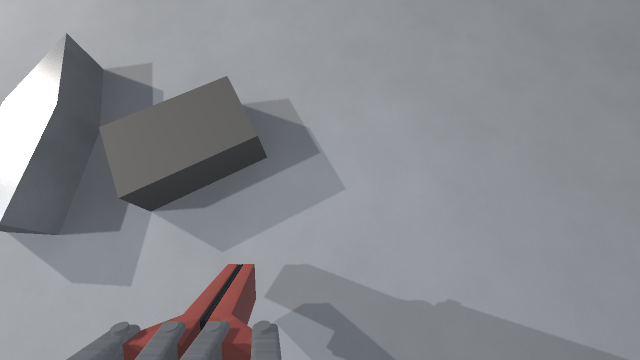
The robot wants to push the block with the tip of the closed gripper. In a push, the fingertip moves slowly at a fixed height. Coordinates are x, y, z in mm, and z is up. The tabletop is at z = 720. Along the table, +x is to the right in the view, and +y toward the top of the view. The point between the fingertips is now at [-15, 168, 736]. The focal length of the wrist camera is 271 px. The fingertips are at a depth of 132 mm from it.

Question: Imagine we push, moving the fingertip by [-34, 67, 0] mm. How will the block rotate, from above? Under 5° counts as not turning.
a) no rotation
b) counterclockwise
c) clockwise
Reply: a

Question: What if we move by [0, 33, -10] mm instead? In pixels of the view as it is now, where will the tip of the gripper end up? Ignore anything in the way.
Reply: [252, 219]

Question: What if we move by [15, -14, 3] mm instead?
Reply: [270, 314]
